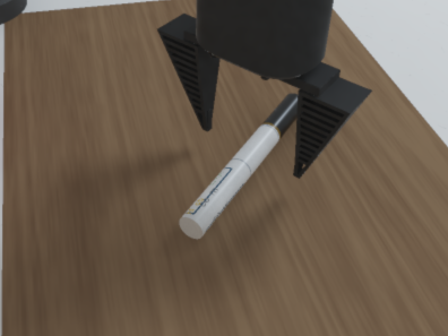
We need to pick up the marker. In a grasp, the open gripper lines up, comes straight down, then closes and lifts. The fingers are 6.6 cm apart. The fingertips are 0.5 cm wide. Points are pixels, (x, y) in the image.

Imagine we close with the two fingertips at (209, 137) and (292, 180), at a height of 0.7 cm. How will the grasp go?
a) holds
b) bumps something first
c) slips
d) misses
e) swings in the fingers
a
